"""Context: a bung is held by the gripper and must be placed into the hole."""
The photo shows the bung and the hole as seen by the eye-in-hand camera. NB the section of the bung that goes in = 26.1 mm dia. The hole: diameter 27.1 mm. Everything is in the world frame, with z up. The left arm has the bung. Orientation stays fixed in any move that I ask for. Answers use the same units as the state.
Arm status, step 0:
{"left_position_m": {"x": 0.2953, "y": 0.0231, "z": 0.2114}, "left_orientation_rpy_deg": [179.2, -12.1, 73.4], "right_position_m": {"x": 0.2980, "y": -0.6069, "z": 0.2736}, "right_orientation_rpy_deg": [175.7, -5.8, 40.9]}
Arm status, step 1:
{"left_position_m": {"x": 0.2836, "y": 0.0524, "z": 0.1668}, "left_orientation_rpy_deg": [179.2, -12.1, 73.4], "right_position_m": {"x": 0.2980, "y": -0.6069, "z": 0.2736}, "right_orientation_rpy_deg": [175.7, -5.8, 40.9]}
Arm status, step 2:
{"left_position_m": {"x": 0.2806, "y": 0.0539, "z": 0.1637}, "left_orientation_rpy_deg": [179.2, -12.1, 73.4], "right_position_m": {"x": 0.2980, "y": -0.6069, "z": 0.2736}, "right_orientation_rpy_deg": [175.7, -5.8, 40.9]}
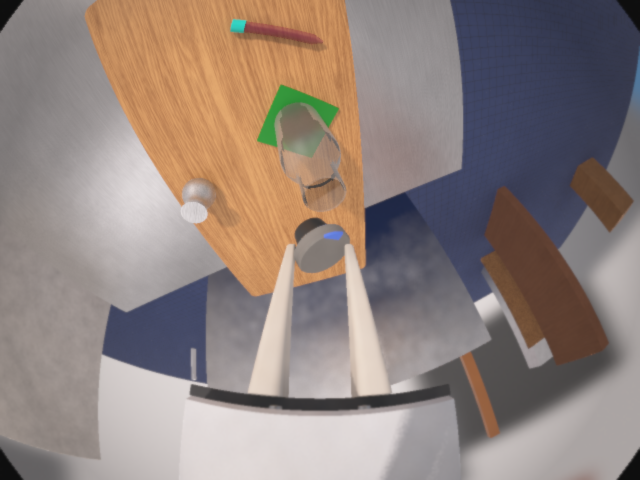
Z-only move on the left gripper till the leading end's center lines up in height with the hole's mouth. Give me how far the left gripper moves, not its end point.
{"x": 0.0000, "y": 0.0000, "z": -0.0116}
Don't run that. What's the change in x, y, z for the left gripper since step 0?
{"x": -0.0147, "y": 0.0308, "z": -0.0477}
